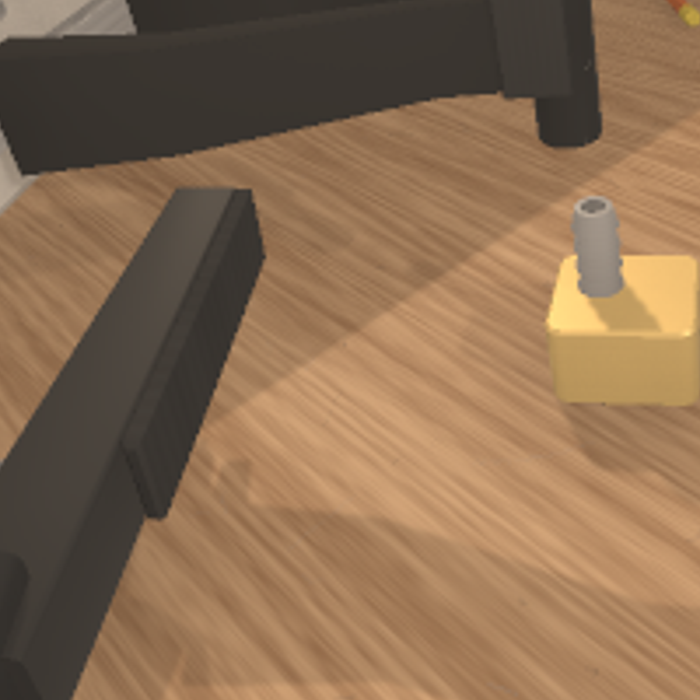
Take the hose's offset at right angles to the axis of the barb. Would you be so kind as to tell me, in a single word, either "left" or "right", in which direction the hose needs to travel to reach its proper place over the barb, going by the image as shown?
right
